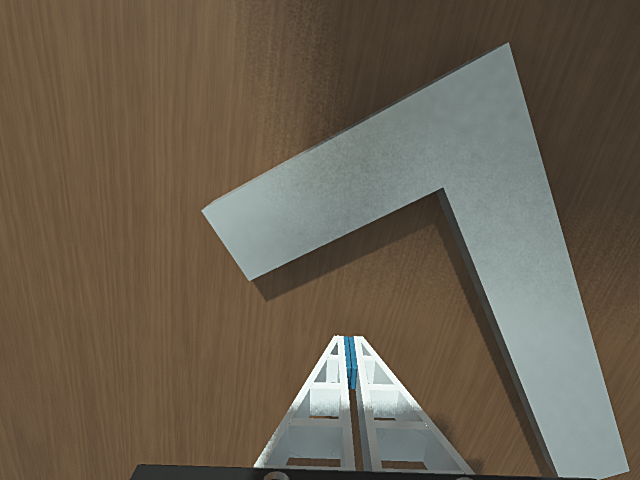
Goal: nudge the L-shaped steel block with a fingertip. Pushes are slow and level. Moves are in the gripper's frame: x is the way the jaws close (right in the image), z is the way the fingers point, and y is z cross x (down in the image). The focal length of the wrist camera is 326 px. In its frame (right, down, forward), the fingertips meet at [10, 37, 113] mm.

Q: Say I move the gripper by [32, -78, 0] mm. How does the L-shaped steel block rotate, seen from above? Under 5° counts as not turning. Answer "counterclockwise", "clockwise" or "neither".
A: clockwise

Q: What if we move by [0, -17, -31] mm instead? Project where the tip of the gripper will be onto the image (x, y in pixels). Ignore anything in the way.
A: [360, 373]

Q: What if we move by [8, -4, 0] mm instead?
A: [372, 338]

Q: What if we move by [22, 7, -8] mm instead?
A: [416, 381]
